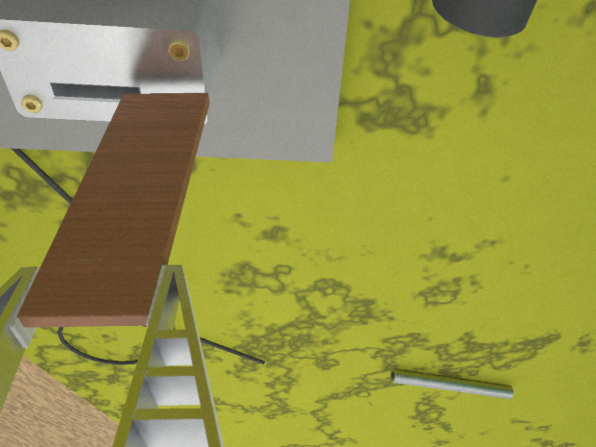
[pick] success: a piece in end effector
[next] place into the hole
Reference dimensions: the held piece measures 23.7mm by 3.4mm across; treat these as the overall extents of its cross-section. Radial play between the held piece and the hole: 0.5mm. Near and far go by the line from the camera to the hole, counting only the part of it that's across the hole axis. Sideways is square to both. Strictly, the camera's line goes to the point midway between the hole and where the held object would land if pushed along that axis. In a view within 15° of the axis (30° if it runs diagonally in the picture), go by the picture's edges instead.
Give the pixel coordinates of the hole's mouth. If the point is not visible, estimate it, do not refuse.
(95, 93)
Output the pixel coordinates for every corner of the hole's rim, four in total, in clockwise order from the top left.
(49, 84), (138, 88), (140, 101), (53, 97)
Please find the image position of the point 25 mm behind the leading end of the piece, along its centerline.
(147, 150)
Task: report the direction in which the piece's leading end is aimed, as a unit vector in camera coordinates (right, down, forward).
[-0.01, -0.70, 0.71]
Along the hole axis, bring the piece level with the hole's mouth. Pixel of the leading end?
(169, 88)
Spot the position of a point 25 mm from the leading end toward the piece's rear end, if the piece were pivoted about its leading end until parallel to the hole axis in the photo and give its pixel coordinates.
(150, 156)
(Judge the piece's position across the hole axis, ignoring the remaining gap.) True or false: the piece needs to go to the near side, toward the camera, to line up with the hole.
False
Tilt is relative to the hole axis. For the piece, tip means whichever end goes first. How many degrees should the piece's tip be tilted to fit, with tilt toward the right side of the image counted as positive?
-3°
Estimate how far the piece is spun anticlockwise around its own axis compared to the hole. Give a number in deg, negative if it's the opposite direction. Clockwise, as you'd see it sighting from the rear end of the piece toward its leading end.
5
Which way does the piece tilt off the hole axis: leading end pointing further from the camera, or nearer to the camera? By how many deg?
further, 4°
